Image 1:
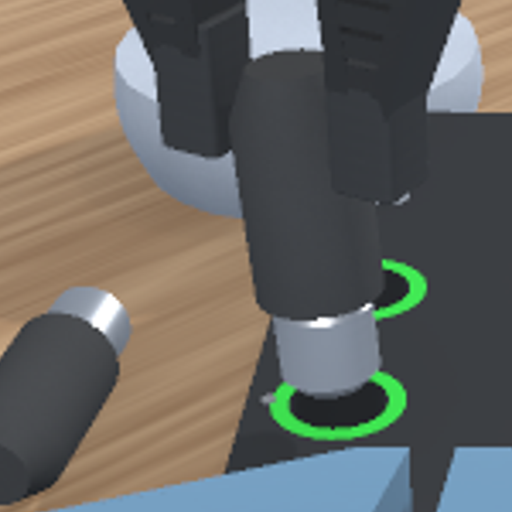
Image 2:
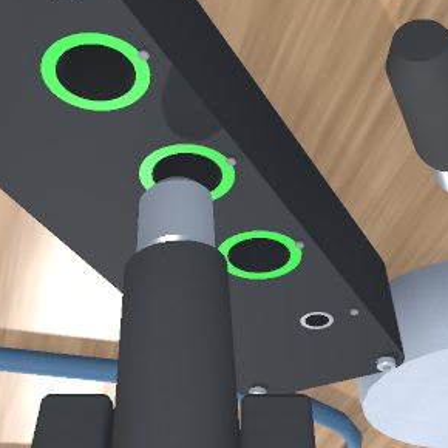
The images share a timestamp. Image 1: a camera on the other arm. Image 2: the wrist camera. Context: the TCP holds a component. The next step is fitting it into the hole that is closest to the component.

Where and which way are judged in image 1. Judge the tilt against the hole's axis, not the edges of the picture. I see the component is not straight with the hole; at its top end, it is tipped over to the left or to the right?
It is tipped to the left.
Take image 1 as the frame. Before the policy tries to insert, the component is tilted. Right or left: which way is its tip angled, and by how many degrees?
Right, 4 degrees
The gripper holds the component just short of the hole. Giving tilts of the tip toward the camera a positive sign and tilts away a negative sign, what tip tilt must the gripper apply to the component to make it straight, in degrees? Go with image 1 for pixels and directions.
-3°
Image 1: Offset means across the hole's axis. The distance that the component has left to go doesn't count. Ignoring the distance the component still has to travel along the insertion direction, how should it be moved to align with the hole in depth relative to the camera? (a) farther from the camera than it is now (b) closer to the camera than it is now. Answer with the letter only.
a
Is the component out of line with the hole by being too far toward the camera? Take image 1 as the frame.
Yes
